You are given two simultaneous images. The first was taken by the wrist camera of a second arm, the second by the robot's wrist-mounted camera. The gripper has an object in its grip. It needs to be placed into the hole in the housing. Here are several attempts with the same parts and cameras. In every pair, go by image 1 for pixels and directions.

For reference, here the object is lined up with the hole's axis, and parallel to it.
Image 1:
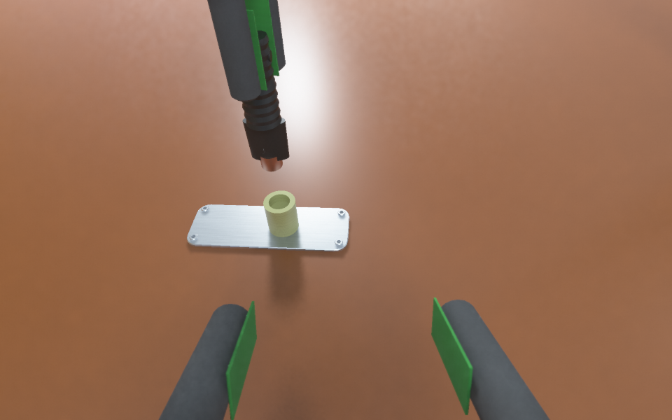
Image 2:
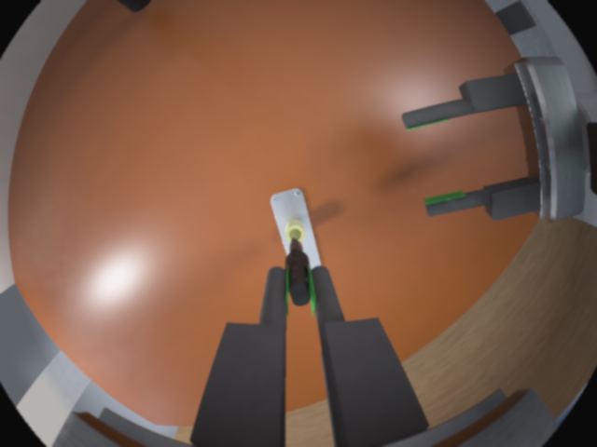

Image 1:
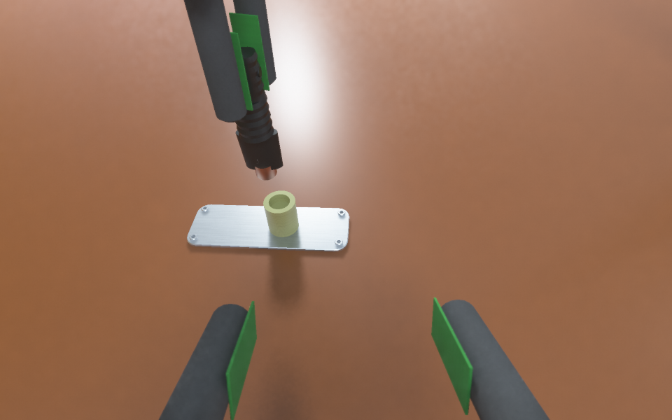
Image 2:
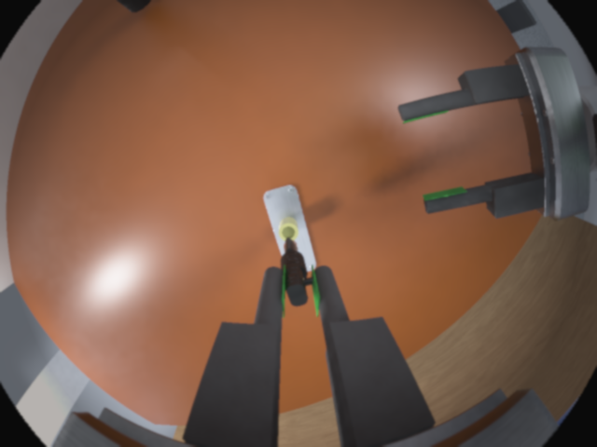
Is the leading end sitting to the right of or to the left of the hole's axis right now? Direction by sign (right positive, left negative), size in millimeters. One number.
-4.0
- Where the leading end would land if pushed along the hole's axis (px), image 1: x=272, y=202

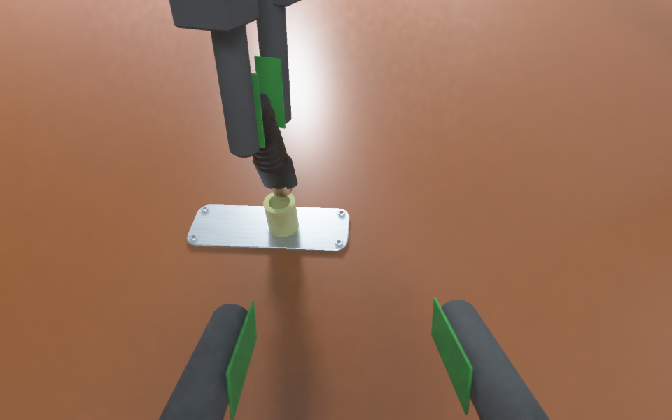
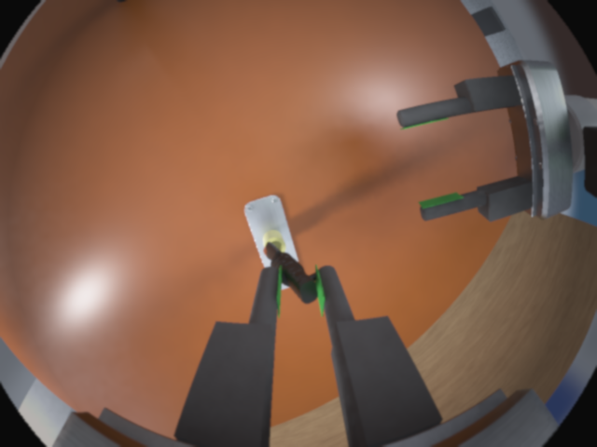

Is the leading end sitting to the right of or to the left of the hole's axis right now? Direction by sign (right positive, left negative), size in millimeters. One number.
3.5
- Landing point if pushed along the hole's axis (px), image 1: x=283, y=195

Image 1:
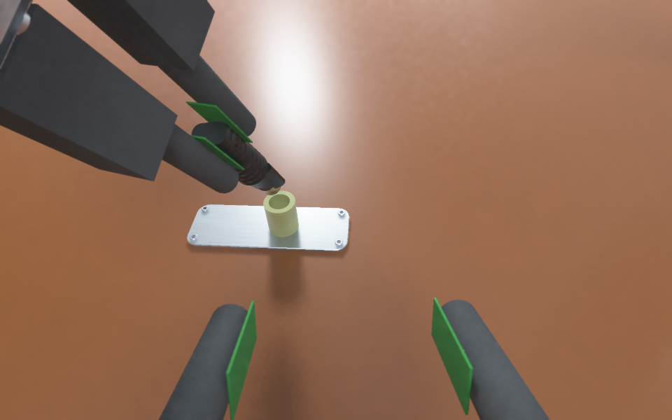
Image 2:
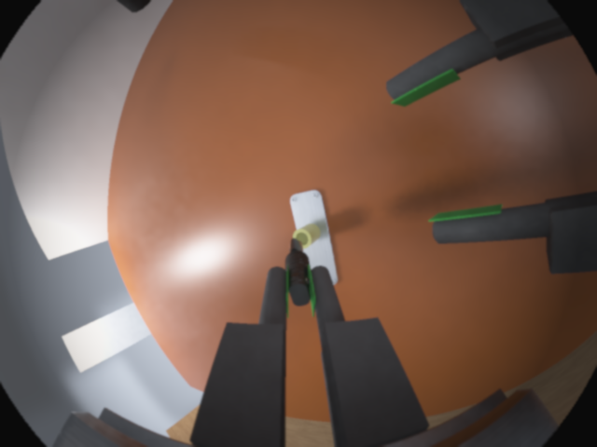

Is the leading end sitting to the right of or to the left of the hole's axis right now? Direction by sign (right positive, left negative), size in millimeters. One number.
-2.5
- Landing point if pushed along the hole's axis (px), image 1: x=275, y=202
